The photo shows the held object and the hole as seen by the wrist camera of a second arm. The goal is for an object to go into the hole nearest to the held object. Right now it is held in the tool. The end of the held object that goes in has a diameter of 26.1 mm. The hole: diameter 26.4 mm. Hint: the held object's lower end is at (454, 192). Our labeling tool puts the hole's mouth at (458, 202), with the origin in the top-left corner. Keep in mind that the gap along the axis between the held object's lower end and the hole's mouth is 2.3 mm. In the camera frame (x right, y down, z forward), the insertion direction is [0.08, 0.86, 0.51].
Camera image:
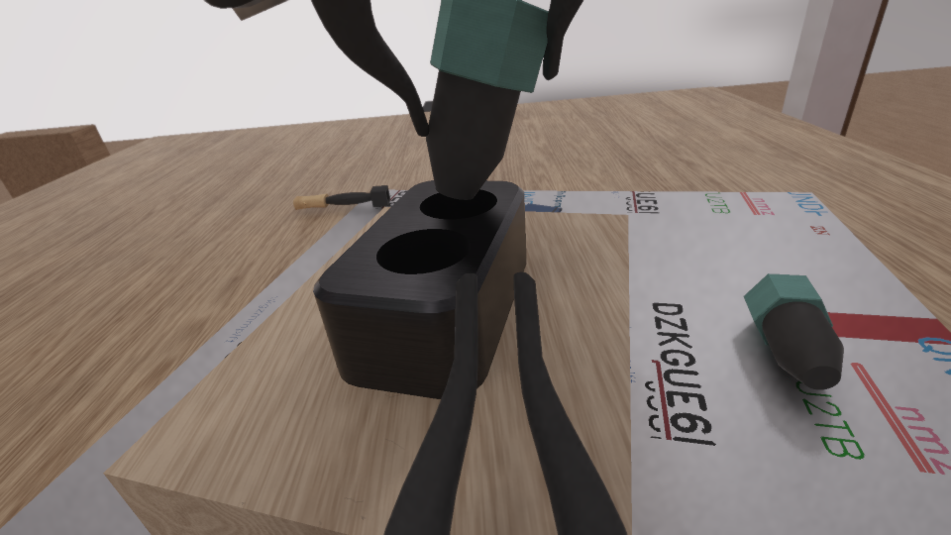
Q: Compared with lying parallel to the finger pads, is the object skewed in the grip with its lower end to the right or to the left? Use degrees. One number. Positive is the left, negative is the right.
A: 34

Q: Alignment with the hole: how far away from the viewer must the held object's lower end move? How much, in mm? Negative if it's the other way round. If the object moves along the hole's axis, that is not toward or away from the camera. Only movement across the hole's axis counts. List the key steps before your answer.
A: Lower end at (454, 192), hole at (458, 202)
Gap along the axis ≈ 2.3 mm
Pushed straight in, it lands at (455, 198)
Its miss has a component of 4.2 px away from the viewer
Scale that way ≈ 1.11 px/mm
Offset = 4.2 / 1.11 = 3.8 mm
Answer: -3.8

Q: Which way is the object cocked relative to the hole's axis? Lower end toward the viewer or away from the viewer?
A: Toward

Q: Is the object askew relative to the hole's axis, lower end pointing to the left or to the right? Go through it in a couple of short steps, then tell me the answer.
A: Lower end at (454, 192)
50 mm back along its center line: (490, 33)
If it were straight, that would be at (436, 29)
The difference has a component of 54.7 px to the right
At about 3.42 px/mm, that's 54.7 / 3.42 = 16.0 mm
Its upper end leans asin(16.0 / 50) = 19° that way, so its lower end points to the left
Answer: Left
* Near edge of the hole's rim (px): (460, 218)
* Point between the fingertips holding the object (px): (486, 102)
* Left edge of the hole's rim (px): (419, 207)
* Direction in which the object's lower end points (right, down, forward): [-0.23, 0.88, 0.42]
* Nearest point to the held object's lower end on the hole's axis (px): (457, 196)
